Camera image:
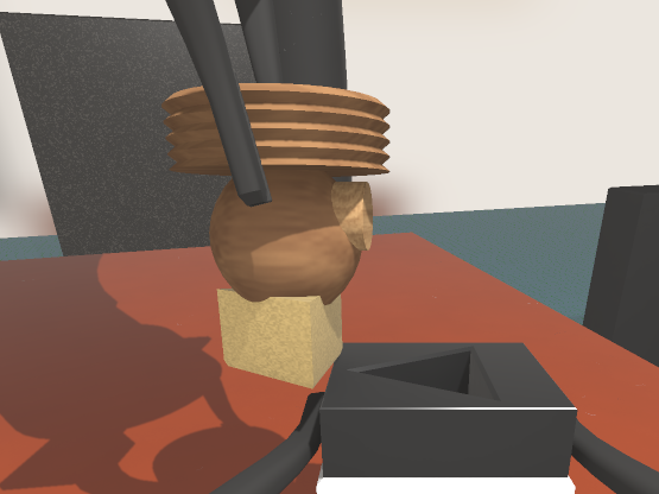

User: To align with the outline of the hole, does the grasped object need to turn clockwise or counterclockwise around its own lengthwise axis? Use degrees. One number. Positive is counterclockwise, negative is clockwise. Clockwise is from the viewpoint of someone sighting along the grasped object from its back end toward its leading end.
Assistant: 7

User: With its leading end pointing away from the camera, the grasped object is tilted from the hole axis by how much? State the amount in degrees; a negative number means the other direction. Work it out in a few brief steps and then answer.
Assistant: Leading end at (294, 368)
50 mm back along its center line: (282, 162)
If it were straight, that would be at (279, 161)
The difference has a component of 1.6 px farther from the camera
At about 0.66 px/mm, that's 1.6 / 0.66 = 2.4 mm
Its back end leans asin(2.4 / 50) = 3° that way, so its leading end points closer to the camera
Answer: -3

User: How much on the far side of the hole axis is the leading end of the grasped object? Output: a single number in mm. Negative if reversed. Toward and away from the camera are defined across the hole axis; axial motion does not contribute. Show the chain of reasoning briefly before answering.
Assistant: Leading end at (294, 368), hole at (438, 369)
Gap along the axis ≈ 2.5 mm
Pushed straight in, it lands at (294, 377)
Its miss has a component of 5.3 px closer to the camera
Scale that way ≈ 1.27 px/mm
Offset = 5.3 / 1.27 = 4.2 mm
Answer: -4.2
